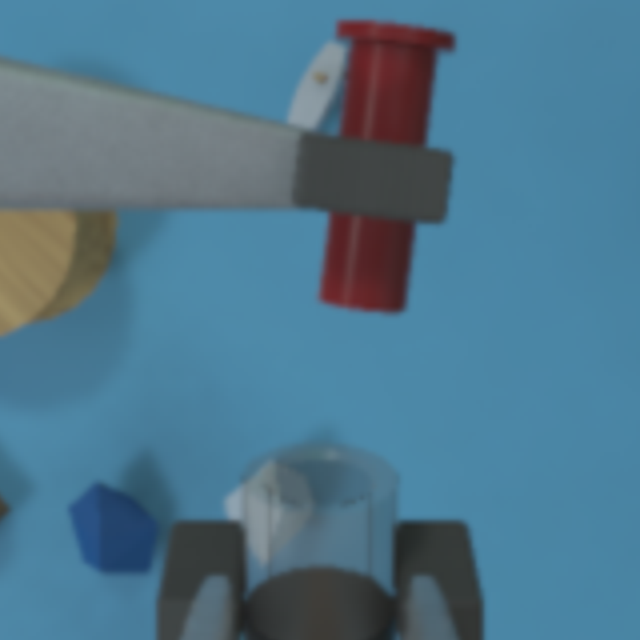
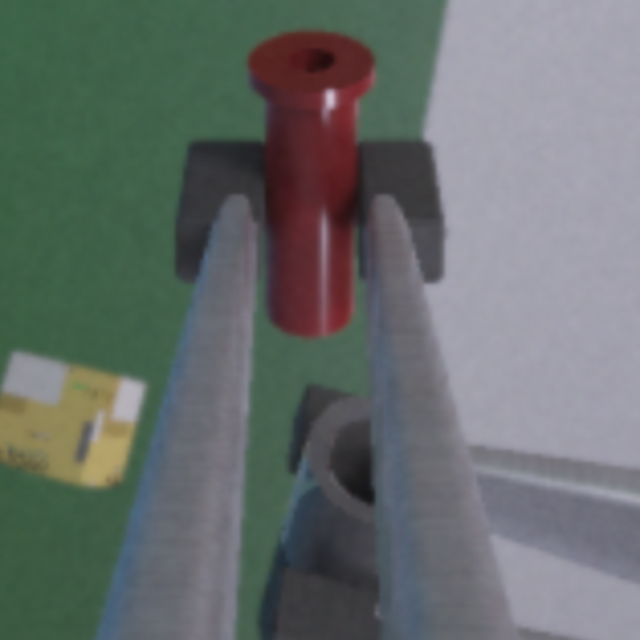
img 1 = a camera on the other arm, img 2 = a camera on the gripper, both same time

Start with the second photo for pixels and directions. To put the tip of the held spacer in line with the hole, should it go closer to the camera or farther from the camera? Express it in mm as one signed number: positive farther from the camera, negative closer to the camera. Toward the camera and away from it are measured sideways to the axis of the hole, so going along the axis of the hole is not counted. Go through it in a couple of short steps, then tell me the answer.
The second photo: tip at (309, 307), hole at (378, 457)
The first photo: tip at (362, 305), hole at (319, 476)
Let g be the gap along the axis, d the offset away from the second photo's camera, and s the offset to the right in the second photo
s ≈ -12.8 mm
In the second photo it looks 12.3 mm out along the axis: 0.64 g + 0.76 d + 0.04 s = 12.3
In the first photo it looks 19.8 mm out along the axis: 0.89 g - 0.06 d - 0.45 s = 19.8
Solving: g = 16.0 mm, d = 3.4 mm
Answer: -3.4

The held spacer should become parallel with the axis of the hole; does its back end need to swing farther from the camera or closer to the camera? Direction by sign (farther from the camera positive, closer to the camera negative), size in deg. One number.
-5

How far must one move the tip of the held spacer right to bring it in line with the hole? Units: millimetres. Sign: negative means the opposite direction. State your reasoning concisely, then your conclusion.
Tip at (309, 307), hole at (378, 457)
Gap along the axis ≈ 16.0 mm
Pushed straight in, it lands at (284, 400)
Its miss has a component of 105.9 px left
Scale that way ≈ 8.26 px/mm
Offset = 105.9 / 8.26 = 12.8 mm
Answer: +12.8

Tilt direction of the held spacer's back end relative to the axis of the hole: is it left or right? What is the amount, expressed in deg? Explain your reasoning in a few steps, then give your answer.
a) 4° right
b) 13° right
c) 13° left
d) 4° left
Tip at (309, 307)
30 mm back along its center line: (311, 84)
If it were straight, that would be at (363, 110)
The difference has a component of 59.0 px left
At about 9.01 px/mm, that's 59.0 / 9.01 = 6.5 mm
Its back end leans asin(6.5 / 30) = 13° that way, so its tip points right
Answer: c
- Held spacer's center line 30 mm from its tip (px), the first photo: (393, 54)
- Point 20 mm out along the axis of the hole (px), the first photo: (319, 308)
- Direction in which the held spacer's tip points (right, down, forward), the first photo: [-0.12, 0.99, 0.02]
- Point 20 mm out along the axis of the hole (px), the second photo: (415, 339)
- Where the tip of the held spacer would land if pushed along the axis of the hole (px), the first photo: (361, 430)

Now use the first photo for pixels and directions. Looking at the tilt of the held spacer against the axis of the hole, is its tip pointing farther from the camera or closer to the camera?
Closer
